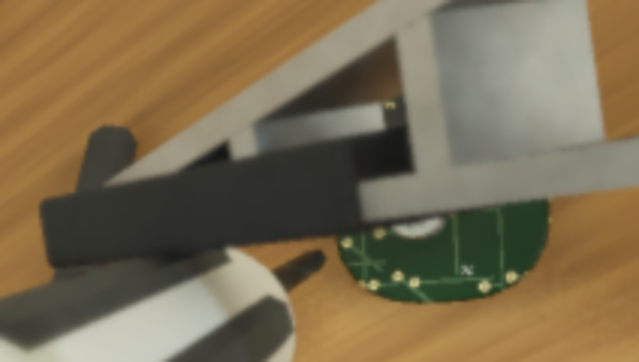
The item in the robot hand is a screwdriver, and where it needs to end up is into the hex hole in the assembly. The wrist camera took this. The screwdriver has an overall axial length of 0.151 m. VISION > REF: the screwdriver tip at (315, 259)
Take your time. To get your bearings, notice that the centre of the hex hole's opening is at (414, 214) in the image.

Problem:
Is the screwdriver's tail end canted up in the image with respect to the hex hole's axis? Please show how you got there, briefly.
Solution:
Leading end at (315, 259)
50 mm back along its center line: (260, 293)
If it were straight, that would be at (216, 256)
The difference has a component of 37.4 px down in the image
At about 9.04 px/mm, that's 37.4 / 9.04 = 4.1 mm
Its tail end leans asin(4.1 / 50) = 5° that way, so its leading end points up in the image
Answer: No
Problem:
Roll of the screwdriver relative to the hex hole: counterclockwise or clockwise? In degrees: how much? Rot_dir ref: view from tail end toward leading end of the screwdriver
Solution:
Can't tell exactly from this view: somewhere between 5 degrees clockwise and 26 degrees counterclockwise. I'd look again from closer, or from another side.
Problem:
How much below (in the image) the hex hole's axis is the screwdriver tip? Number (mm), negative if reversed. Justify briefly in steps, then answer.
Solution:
Leading end at (315, 259), hex hole at (414, 214)
Gap along the axis ≈ 12.1 mm
Pushed straight in, it lands at (332, 259)
Its miss has a component of 44.4 px down in the image
Scale that way ≈ 6.82 px/mm
Offset = 44.4 / 6.82 = 6.5 mm
Answer: 6.5
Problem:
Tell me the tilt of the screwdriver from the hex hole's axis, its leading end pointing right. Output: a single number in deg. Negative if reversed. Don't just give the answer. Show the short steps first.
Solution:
Leading end at (315, 259)
50 mm back along its center line: (260, 293)
If it were straight, that would be at (216, 256)
The difference has a component of 44.0 px right
At about 9.49 px/mm, that's 44.0 / 9.49 = 4.6 mm
Its tail end leans asin(4.6 / 50) = 5° that way, so its leading end points left
Answer: -5
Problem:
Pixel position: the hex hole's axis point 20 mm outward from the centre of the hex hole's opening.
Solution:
(390, 209)
